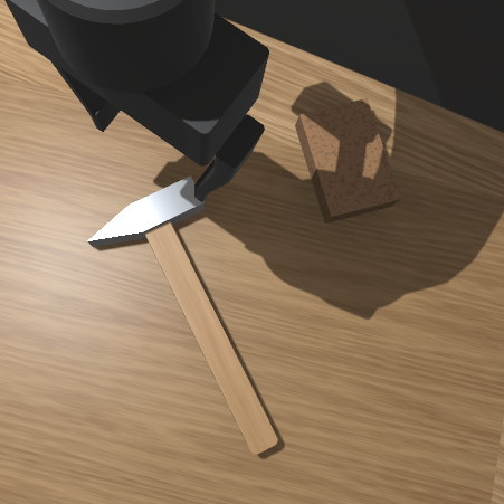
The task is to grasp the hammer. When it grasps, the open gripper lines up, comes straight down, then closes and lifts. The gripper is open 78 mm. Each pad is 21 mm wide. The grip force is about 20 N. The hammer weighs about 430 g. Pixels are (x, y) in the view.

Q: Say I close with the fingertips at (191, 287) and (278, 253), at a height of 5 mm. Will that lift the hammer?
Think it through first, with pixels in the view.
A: Way in: a finger hits the hammer at (186, 273).
Answer: No.
